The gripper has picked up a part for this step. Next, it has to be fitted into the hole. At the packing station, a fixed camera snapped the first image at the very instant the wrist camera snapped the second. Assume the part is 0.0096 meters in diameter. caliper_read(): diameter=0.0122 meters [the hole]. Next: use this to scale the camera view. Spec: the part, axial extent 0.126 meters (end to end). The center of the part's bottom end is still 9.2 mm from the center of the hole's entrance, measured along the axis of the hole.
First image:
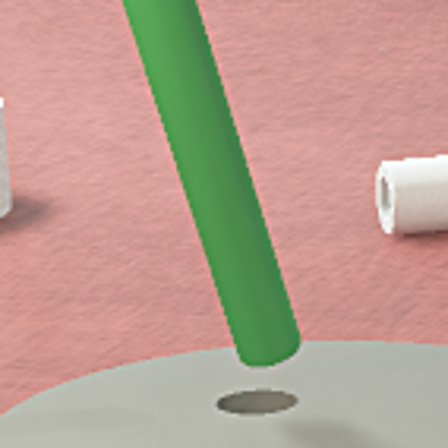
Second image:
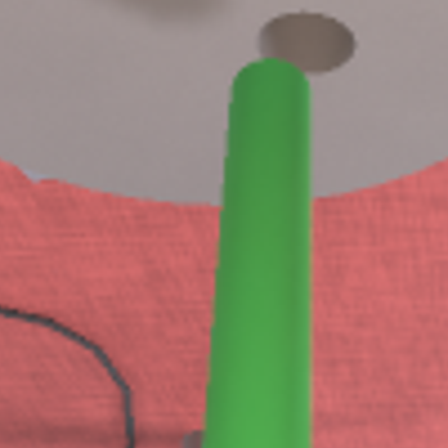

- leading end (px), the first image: [270, 347]
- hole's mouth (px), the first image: [256, 402]
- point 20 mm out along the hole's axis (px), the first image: [250, 268]
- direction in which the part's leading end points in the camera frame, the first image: [0.27, 0.68, 0.68]
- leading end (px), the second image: [270, 93]
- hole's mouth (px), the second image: [306, 44]
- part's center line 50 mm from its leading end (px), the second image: [259, 370]
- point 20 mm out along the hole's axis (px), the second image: [299, 178]
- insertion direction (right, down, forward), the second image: [0.04, -0.86, 0.51]
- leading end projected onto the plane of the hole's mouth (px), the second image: [274, 34]
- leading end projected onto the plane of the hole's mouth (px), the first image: [272, 408]

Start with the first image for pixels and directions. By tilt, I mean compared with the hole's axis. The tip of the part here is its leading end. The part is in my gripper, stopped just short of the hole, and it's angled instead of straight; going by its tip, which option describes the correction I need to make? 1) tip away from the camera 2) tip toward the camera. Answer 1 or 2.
2

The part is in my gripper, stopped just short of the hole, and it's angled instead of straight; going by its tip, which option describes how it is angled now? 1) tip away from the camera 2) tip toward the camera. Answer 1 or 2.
1

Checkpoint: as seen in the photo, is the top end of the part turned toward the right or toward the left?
left

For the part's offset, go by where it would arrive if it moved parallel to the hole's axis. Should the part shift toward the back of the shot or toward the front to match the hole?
Toward the back

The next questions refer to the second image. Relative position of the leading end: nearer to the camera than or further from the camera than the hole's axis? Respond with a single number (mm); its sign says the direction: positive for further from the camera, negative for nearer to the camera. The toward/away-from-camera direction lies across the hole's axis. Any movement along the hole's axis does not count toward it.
-1.6

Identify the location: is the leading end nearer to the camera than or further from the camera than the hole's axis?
nearer
